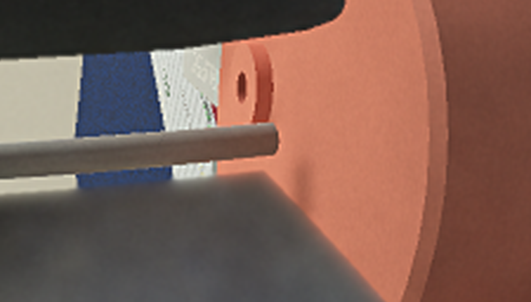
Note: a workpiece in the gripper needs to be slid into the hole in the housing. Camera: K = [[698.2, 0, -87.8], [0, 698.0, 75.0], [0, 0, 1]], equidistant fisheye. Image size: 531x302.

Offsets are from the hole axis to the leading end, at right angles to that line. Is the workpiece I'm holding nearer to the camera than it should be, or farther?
It's nearer than it should be.

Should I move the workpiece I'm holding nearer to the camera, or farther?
I should move it farther.

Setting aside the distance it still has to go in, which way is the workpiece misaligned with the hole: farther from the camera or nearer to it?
Nearer

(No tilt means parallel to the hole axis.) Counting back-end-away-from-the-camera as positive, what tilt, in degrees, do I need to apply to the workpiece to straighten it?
8.6 degrees

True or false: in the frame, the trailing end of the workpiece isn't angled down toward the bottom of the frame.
False

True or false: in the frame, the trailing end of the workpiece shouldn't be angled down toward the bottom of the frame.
True

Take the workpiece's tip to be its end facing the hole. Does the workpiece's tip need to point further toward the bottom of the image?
Yes

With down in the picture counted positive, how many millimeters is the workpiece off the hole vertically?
10 mm

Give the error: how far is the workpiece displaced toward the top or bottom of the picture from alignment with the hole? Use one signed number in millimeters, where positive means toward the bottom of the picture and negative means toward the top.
+10 mm
